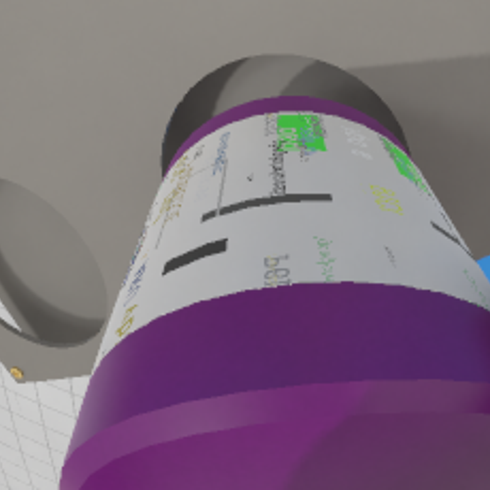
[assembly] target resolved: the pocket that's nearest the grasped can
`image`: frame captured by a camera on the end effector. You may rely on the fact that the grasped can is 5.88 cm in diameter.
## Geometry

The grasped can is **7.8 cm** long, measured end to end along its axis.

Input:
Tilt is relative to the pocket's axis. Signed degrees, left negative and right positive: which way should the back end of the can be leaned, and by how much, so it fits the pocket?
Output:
-9°

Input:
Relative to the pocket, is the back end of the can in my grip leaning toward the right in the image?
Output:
Yes

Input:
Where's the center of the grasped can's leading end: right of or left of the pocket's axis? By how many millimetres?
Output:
4 mm right

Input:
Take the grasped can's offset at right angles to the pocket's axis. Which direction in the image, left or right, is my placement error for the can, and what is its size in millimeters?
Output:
Right, 4 mm

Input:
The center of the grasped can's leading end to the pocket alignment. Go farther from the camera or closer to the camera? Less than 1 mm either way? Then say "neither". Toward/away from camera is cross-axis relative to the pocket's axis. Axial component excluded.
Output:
Closer
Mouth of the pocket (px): [283, 178]
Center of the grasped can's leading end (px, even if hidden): [292, 216]
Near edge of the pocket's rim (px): [315, 58]
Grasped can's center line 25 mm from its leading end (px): [299, 283]
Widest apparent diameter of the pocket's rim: 253 px
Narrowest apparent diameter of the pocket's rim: 225 px
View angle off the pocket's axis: 25 degrees
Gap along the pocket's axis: 12 mm
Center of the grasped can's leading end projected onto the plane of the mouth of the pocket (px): [297, 193]
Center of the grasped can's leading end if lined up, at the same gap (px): [276, 200]
